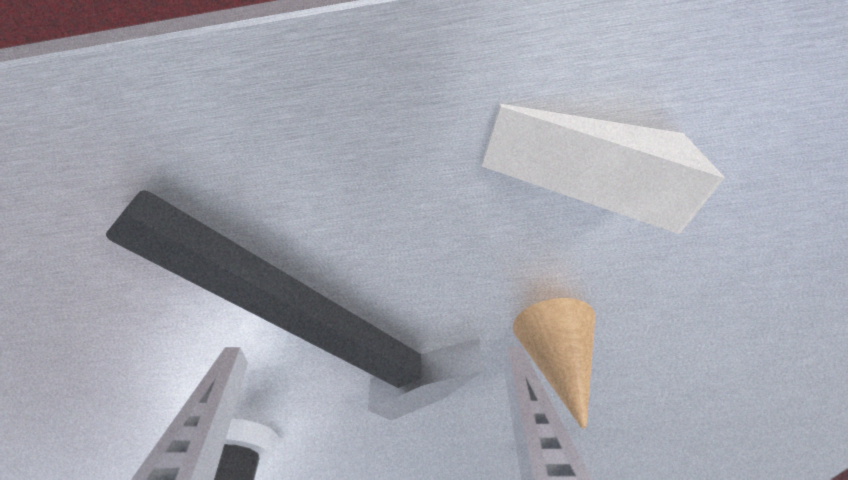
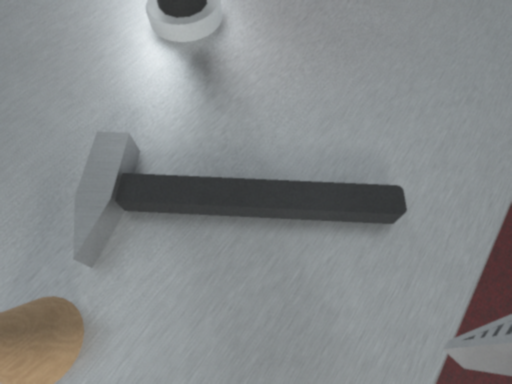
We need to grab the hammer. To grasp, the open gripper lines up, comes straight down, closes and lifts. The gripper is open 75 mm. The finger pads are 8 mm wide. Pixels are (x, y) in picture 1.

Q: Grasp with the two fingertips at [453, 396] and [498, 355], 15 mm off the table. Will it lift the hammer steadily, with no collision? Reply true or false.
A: false
